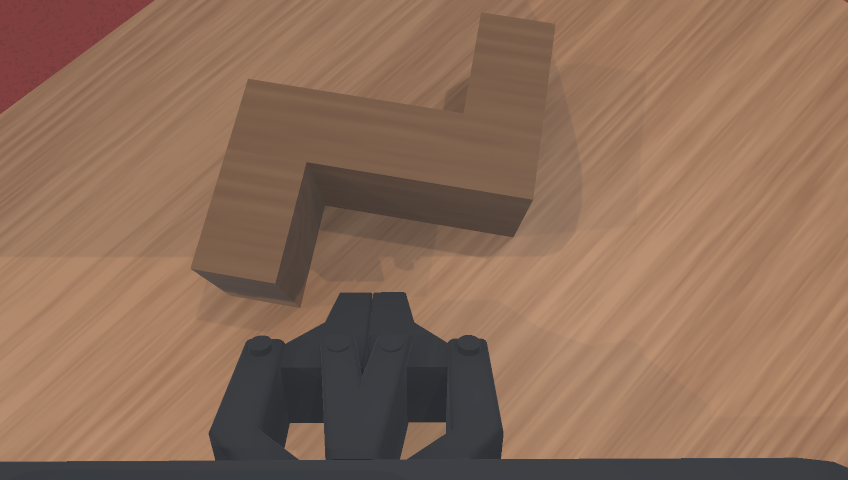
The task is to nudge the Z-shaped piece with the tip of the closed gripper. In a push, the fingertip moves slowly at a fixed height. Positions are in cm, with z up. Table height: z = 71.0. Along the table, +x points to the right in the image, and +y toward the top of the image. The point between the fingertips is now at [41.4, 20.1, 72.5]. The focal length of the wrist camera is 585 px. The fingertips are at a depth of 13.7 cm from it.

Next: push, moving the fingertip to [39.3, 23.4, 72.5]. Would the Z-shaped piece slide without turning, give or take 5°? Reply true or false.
false

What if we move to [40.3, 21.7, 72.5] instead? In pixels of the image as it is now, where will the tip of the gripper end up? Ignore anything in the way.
[328, 253]

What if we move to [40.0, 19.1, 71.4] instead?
[316, 368]

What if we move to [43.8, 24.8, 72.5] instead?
[468, 138]

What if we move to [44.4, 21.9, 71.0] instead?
[492, 263]

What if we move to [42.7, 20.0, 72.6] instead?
[427, 323]
